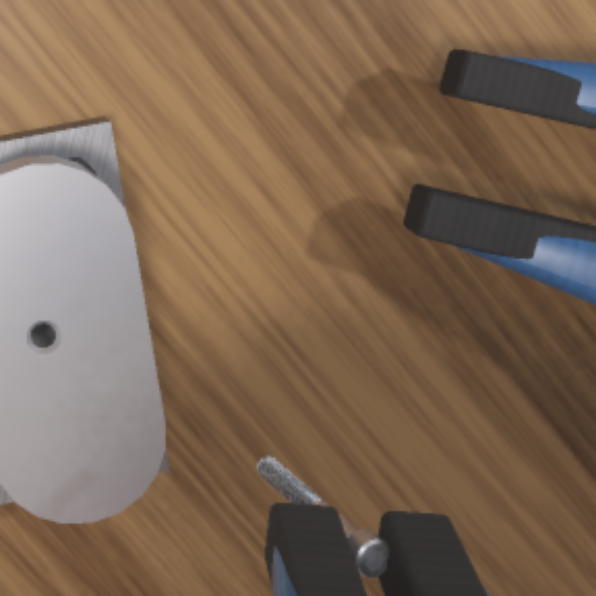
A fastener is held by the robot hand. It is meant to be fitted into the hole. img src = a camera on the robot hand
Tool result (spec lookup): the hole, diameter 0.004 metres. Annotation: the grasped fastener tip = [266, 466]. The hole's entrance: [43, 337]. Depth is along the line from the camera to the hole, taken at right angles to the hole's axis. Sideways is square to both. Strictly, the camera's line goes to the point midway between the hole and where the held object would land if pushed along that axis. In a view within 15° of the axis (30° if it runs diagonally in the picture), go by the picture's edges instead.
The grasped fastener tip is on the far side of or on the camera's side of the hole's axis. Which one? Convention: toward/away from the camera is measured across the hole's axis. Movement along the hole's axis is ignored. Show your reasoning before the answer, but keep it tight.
Tip at [266, 466], hole at [43, 337]
Gap along the axis ≈ 24.7 mm
Pushed straight in, it lands at [211, 390]
Its miss has a component of 128.1 px away from the camera
Scale that way ≈ 6.11 px/mm
Offset = 128.1 / 6.11 = 21.0 mm
Final answer: far side
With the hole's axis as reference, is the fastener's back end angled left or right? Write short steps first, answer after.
Tip at [266, 466]
20 mm back along its center line: [363, 550]
If it were straight, that would be at [328, 551]
The difference has a component of 31.4 px right
At about 8.74 px/mm, that's 31.4 / 8.74 = 3.6 mm
Its back end leans asin(3.6 / 20) = 10° that way, so its tip points left
Final answer: right
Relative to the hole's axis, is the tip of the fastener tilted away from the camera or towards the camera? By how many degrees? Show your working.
Tip at [266, 466]
20 mm back along its center line: [363, 550]
If it were straight, that would be at [328, 551]
The difference has a component of 18.2 px away from the camera
At about 8.11 px/mm, that's 18.2 / 8.11 = 2.2 mm
Its back end leans asin(2.2 / 20) = 6° that way, so its tip points towards the camera
Final answer: 6° towards
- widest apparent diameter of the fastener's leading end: 23 px
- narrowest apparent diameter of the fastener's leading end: 19 px
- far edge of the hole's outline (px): [50, 348]
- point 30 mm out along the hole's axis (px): [75, 422]
